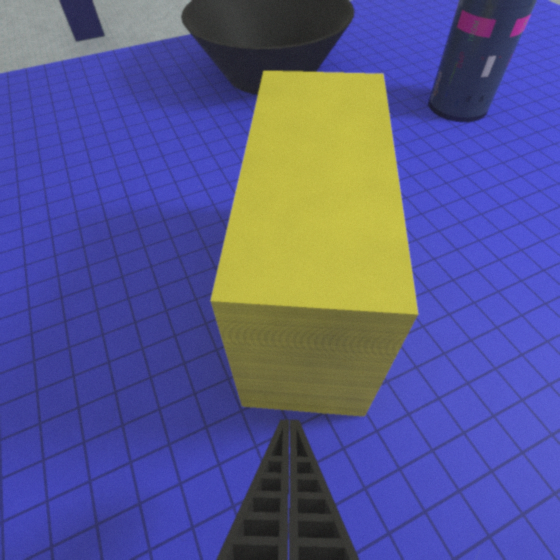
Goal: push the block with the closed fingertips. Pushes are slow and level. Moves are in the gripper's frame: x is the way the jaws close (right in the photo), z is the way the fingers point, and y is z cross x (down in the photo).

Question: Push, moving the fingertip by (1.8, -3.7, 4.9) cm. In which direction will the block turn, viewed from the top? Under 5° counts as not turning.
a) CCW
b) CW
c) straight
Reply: a

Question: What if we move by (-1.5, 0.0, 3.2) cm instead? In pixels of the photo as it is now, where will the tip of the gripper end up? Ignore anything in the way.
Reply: (255, 387)

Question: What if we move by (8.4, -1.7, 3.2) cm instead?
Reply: (495, 355)

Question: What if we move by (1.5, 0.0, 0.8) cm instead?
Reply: (329, 425)

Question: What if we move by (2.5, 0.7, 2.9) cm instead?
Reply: (349, 407)
